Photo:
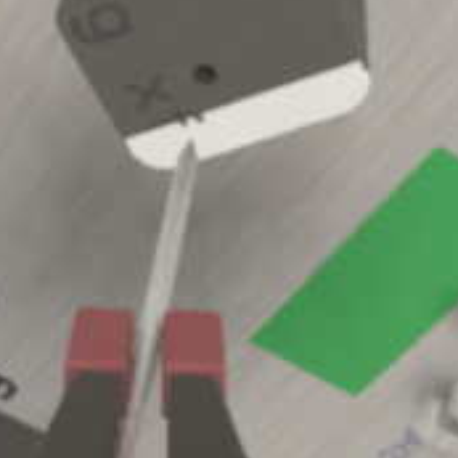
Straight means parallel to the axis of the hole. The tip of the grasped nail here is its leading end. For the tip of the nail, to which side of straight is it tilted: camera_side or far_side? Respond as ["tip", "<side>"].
["tip", "camera_side"]

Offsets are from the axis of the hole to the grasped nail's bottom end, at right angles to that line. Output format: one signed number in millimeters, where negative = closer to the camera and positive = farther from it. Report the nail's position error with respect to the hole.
7.9

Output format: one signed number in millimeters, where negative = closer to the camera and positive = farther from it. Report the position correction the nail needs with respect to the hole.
-7.9

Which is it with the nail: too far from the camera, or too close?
Too far from the camera, 7.9 mm.

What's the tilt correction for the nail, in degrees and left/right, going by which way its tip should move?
2° left
